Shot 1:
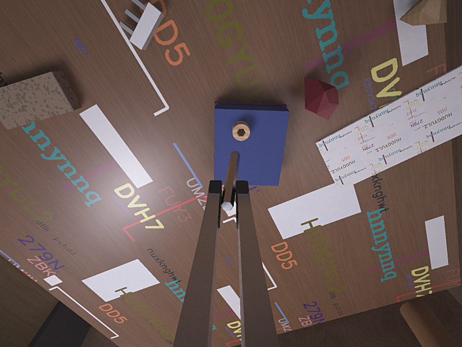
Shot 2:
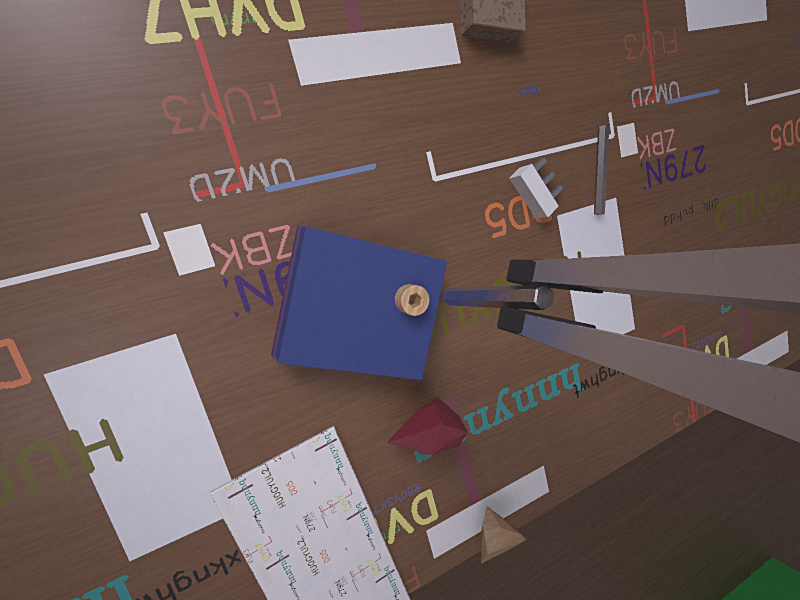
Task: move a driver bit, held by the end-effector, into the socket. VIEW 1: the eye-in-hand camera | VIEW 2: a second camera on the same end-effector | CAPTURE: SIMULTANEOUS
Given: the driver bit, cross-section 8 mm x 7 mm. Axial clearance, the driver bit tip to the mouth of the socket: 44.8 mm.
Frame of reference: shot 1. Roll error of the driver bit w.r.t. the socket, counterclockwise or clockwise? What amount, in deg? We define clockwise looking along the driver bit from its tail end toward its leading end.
counterclockwise, 1°
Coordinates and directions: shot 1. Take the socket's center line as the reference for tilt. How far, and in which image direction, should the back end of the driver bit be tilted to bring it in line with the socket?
6° to the right
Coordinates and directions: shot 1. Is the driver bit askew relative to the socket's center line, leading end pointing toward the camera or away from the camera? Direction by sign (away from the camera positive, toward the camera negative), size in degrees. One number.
-3
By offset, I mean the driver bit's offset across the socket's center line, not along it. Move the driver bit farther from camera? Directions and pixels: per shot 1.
No
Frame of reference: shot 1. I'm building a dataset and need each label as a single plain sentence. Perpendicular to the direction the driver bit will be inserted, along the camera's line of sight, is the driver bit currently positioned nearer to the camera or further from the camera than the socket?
It is positioned further from the camera.
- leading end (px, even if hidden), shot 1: [235, 154]
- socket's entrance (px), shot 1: [241, 132]
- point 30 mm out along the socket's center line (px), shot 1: [242, 143]
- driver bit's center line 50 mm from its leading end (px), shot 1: [229, 189]
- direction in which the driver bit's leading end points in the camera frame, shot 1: [0.09, -0.51, 0.86]
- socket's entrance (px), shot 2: [415, 300]
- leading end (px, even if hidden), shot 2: [449, 296]
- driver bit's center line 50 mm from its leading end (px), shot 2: [513, 297]
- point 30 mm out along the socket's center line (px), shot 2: [439, 307]
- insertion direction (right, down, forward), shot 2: [-0.36, -0.10, 0.93]
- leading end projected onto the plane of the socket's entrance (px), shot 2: [411, 288]
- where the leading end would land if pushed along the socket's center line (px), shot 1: [234, 136]
